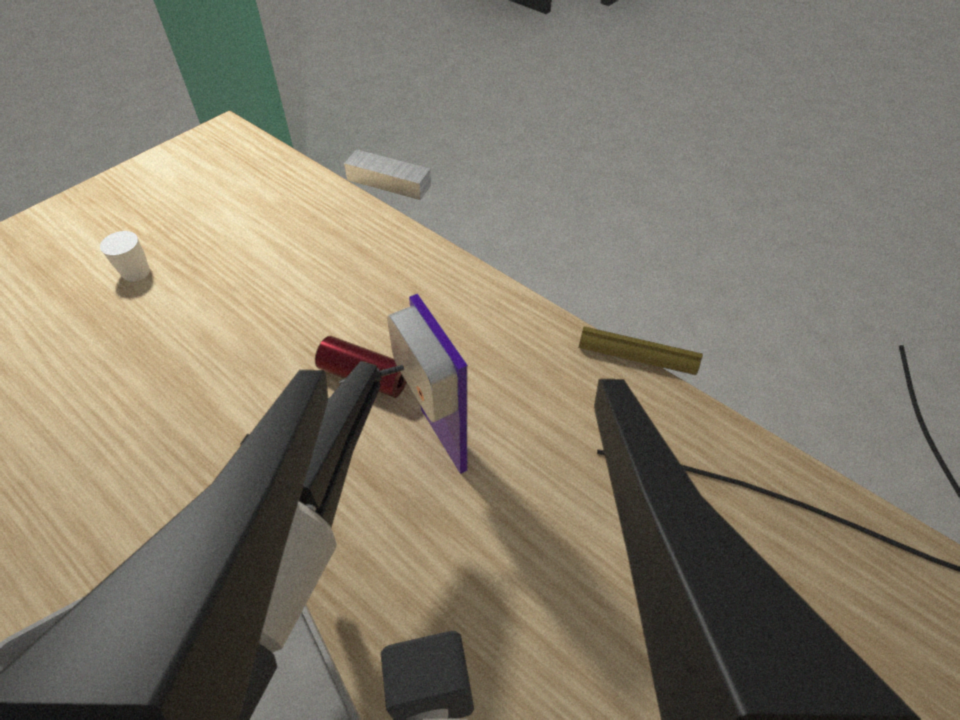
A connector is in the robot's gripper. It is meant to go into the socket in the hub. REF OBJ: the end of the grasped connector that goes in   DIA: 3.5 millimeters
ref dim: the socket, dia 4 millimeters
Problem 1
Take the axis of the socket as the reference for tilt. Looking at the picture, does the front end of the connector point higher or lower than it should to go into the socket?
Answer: lower
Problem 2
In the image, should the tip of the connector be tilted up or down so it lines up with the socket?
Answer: up
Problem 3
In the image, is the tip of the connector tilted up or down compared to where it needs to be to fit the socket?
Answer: down
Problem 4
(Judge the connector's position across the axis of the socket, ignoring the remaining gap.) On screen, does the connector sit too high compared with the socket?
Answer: Yes
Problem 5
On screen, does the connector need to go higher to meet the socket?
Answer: No
